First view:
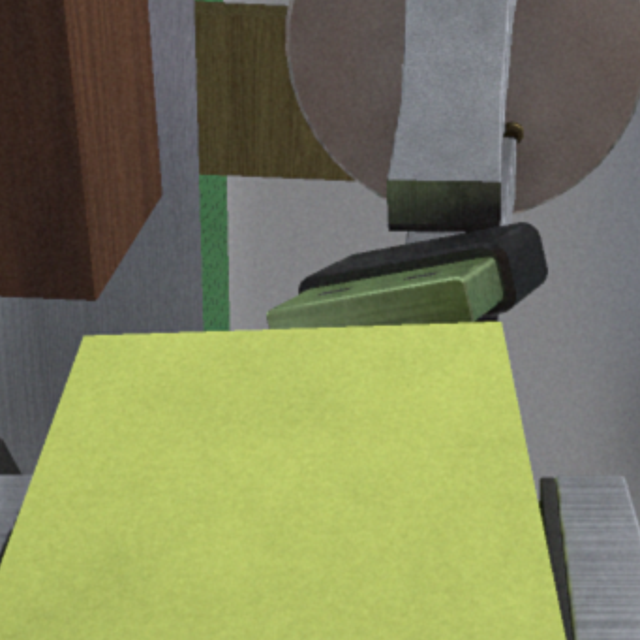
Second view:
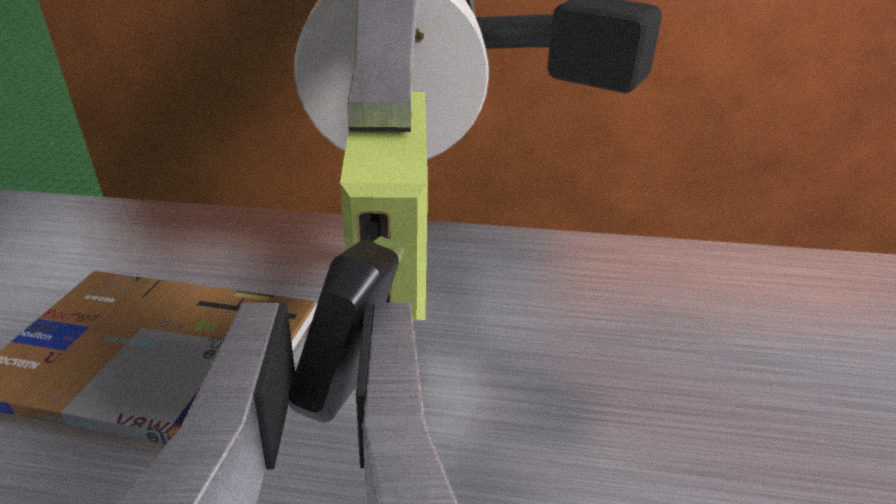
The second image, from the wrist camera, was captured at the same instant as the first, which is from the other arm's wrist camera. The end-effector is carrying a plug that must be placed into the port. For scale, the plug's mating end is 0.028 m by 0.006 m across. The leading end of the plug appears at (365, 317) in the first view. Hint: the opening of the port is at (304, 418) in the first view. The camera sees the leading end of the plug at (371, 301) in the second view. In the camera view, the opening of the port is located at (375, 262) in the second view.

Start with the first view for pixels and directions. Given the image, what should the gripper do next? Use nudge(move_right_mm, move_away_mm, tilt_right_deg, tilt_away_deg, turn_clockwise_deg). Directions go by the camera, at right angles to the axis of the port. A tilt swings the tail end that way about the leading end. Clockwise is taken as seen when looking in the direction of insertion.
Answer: nudge(-6.8, 0.9, -26, -11, -16)

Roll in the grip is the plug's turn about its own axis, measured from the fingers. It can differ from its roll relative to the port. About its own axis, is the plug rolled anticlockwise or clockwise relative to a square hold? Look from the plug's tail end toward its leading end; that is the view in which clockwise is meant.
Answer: clockwise
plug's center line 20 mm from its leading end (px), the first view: (427, 279)
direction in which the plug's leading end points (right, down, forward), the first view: [-0.36, 0.32, -0.88]
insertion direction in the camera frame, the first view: [0.07, 0.54, -0.84]
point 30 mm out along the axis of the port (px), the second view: (368, 352)
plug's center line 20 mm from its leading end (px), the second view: (342, 331)
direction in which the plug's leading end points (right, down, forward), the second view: [0.16, -0.21, 0.96]
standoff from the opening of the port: 21.6 mm
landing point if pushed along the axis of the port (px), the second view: (375, 239)
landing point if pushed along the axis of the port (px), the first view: (367, 413)
